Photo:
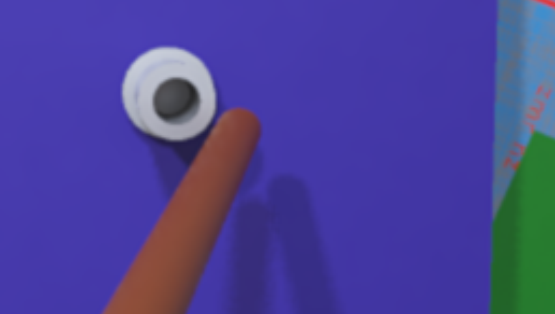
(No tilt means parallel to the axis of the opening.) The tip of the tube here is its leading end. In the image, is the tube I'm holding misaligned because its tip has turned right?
Yes
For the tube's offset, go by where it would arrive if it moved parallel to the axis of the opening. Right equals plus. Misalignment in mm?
10 mm
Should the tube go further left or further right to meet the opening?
left
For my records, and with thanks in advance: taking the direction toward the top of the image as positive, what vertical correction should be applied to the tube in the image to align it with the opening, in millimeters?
+4 mm
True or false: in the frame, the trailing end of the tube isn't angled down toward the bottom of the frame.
False
